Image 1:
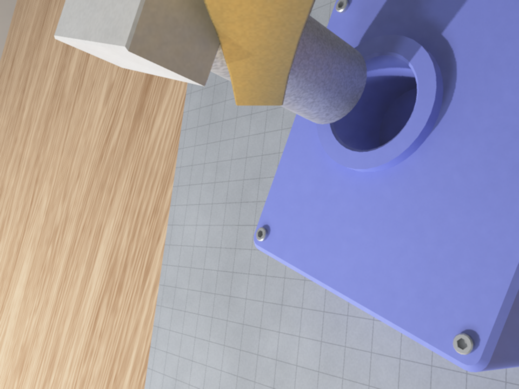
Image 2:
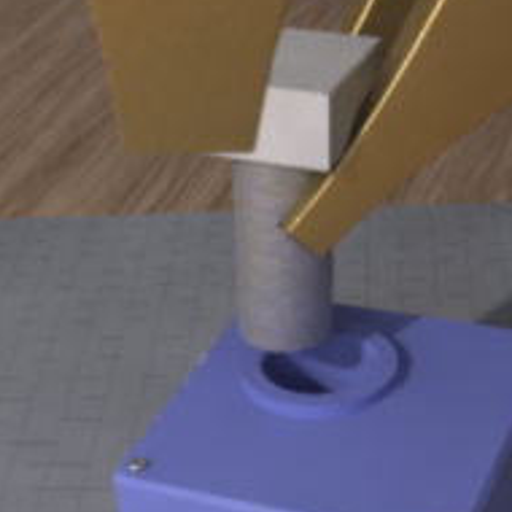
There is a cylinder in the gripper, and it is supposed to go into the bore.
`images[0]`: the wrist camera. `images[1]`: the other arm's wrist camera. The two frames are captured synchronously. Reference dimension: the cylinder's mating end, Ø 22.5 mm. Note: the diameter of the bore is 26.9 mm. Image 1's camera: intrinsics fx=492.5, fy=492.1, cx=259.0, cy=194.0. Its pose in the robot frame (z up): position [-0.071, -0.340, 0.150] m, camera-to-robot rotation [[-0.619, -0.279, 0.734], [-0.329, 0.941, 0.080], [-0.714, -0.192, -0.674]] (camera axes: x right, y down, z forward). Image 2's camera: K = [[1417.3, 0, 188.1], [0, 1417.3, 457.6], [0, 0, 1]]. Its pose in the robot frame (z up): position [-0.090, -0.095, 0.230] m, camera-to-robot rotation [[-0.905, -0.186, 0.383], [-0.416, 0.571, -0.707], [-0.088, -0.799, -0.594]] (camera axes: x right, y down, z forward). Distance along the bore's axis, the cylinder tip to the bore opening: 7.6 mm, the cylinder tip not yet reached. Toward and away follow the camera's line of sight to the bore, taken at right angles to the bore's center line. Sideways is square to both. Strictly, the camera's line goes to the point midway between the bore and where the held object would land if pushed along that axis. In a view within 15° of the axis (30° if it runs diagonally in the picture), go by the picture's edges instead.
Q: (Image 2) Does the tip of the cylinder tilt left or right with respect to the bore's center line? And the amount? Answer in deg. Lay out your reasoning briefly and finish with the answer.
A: Tip at [285, 326]
50 mm back along its center line: [282, 132]
If it were straight, that would be at [274, 132]
The difference has a component of 7.9 px right
At about 4.55 px/mm, that's 7.9 / 4.55 = 1.7 mm
Its rear end leans asin(1.7 / 50) = 2° that way, so its tip points left
Final answer: Left, 2°

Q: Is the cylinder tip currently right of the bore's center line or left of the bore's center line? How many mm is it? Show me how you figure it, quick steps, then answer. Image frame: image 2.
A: Tip at [285, 326], bore at [318, 361]
Gap along the axis ≈ 7.6 mm
Pushed straight in, it lands at [286, 353]
Its miss has a component of 31.7 px left
Scale that way ≈ 4.13 px/mm
Offset = 31.7 / 4.13 = 7.7 mm
Final answer: Left, 7.7 mm

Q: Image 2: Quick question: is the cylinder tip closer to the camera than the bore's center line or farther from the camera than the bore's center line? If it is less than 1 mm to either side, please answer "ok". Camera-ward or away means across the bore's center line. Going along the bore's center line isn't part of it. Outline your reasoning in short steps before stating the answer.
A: Image 2: tip at [285, 326], bore at [318, 361]
Image 1: tip at [331, 84], bore at [370, 101]
Let g be the gap along the axis, d the offset away from image 2's camera, and s the offset to the right in image 2
s ≈ -7.7 mm
In image 2 it looks 8.6 mm out along the axis: 0.84 g + 0.54 d + 0.01 s = 8.6
In image 1 it looks 1.2 mm across the axis (down is positive): -0.8 d - 0.61 s = 1.2
Solving: g = 7.5 mm, d = 4.4 mm
Final answer: Farther
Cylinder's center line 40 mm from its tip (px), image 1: [224, 20]
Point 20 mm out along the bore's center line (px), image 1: [324, 75]
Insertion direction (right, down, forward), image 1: [0.71, 0.19, 0.67]
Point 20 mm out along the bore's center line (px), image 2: [315, 289]
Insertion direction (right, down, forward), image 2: [0.09, 0.80, 0.59]
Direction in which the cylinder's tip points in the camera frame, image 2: [0.05, 0.80, 0.59]
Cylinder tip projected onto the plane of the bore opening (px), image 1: [347, 93]
